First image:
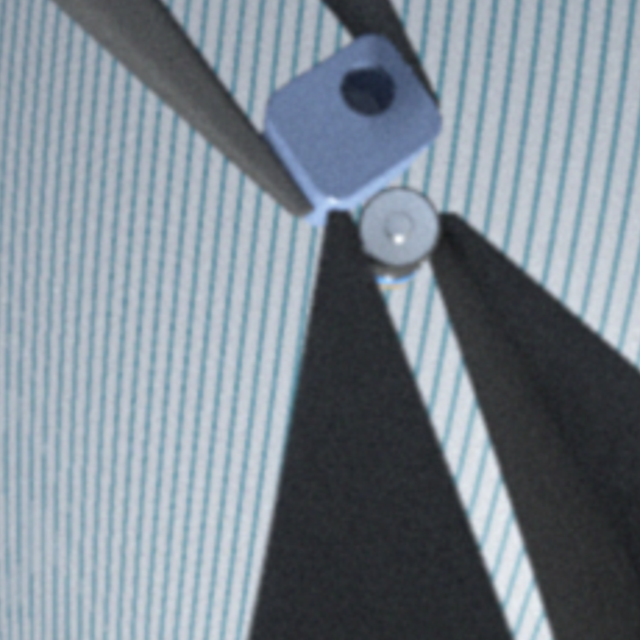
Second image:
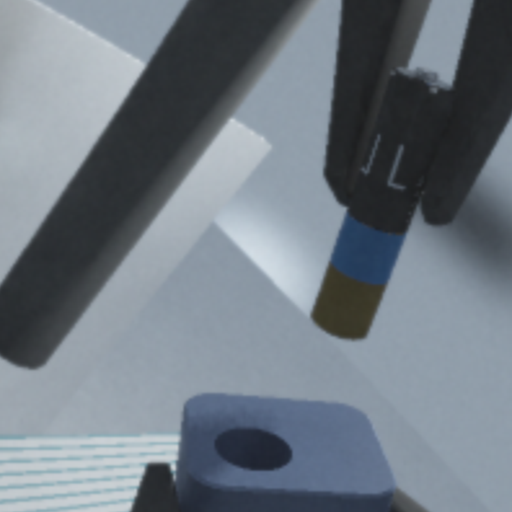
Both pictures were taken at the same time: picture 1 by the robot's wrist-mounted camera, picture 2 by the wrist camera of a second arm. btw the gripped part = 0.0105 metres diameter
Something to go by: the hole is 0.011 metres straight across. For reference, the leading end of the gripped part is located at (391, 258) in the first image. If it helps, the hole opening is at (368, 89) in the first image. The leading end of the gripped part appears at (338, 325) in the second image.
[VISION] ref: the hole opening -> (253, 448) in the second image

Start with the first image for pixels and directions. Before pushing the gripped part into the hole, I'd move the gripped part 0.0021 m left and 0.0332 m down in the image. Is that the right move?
Not yet. That move goes the wrong way. Swing the gripped part's tail end 9° right, pivoting on its tip. Move the gripped part 0.0021 m left and 0.0332 m up in the image. Then slide it straight in.
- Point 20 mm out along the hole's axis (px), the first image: (385, 55)
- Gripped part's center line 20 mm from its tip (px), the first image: (394, 246)
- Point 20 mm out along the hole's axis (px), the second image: (277, 316)
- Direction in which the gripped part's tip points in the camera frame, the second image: [-0.21, 0.84, 0.49]
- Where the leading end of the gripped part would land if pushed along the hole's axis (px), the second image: (330, 363)
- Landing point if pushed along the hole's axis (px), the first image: (384, 262)

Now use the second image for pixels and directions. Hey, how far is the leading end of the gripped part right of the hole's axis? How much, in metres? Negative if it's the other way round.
+0.0091
